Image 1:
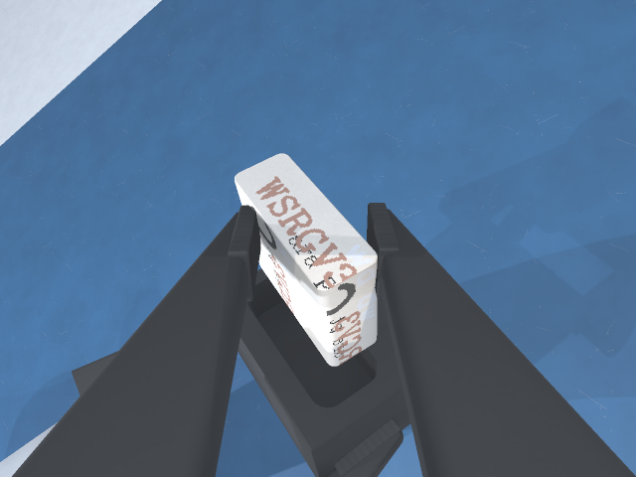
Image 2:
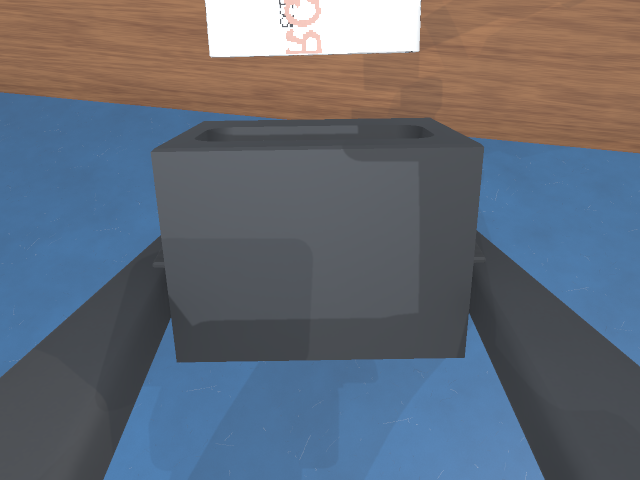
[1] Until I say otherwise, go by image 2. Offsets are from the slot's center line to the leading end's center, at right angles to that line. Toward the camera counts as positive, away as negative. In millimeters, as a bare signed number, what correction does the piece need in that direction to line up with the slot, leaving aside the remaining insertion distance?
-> 4
